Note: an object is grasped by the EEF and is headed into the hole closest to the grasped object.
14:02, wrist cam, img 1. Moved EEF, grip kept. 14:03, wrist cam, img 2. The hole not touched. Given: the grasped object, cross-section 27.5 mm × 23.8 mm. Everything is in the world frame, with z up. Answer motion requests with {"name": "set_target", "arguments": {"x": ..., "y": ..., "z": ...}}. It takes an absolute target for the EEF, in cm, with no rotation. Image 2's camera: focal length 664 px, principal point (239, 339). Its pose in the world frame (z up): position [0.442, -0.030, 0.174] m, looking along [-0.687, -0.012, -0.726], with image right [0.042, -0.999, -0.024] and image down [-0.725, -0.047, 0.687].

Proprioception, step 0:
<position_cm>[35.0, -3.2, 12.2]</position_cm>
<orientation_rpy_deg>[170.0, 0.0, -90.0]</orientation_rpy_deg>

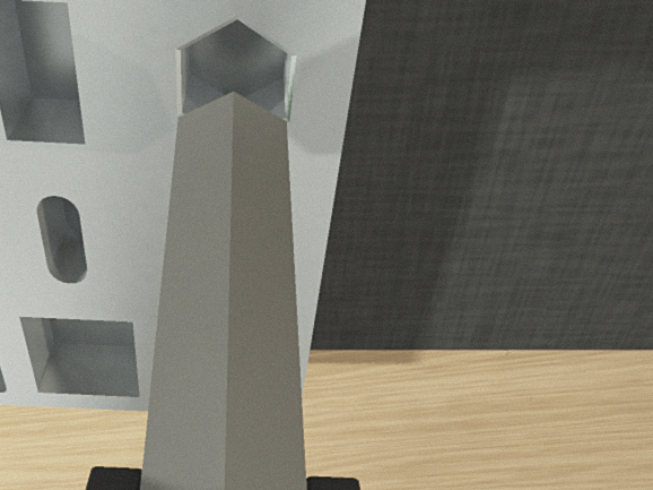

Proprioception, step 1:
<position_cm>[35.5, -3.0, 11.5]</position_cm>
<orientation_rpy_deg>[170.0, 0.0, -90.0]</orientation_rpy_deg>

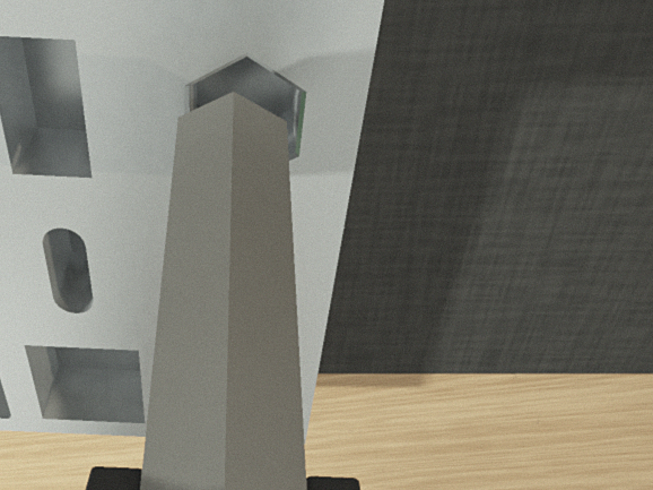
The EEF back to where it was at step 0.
{"name": "set_target", "arguments": {"x": 35.0, "y": -3.2, "z": 12.2}}
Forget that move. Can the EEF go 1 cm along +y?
{"name": "set_target", "arguments": {"x": 35.5, "y": -2.0, "z": 11.5}}
